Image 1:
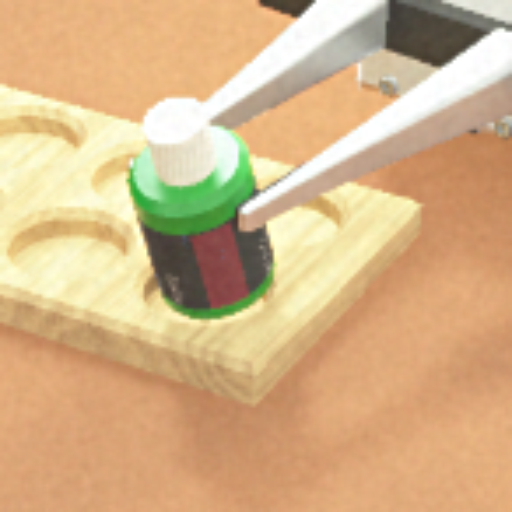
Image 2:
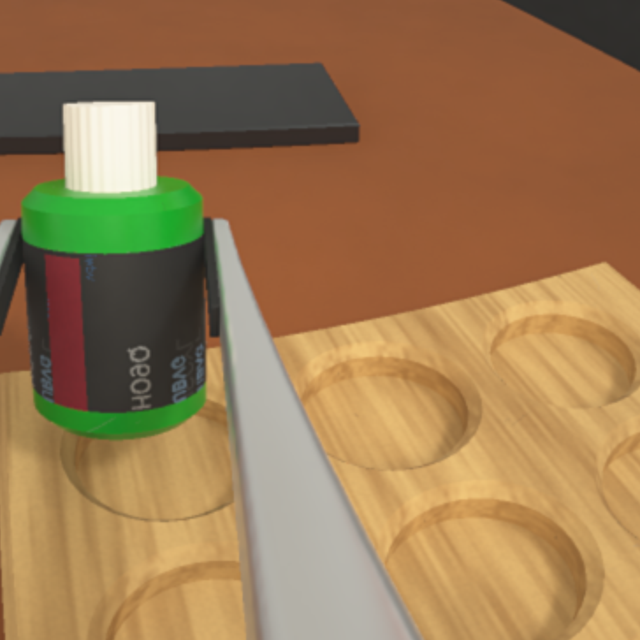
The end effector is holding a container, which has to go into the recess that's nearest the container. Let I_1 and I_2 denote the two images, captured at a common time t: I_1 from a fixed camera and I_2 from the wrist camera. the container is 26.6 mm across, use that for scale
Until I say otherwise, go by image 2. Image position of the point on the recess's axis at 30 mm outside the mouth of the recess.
(156, 288)

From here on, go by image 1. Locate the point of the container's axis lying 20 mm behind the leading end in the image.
(201, 216)

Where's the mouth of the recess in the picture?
(204, 284)

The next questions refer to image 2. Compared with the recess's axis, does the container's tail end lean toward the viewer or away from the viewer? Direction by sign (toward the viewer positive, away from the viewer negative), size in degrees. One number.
-19

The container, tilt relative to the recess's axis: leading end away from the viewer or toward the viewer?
toward

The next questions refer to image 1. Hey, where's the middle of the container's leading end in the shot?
(219, 280)

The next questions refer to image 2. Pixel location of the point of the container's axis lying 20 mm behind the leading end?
(115, 287)

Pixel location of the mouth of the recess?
(164, 443)

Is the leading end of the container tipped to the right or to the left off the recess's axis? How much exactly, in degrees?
2° left

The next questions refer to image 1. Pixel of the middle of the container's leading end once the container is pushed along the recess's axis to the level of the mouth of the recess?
(218, 300)

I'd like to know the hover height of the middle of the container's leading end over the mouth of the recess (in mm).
5.0

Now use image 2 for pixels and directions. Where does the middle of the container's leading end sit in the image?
(120, 408)

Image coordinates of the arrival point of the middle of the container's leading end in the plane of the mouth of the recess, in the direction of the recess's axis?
(122, 430)

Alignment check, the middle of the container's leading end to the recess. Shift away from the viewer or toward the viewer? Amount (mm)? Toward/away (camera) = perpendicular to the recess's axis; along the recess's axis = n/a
3.4 mm toward

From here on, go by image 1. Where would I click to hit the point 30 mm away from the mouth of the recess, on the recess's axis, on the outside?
(206, 165)
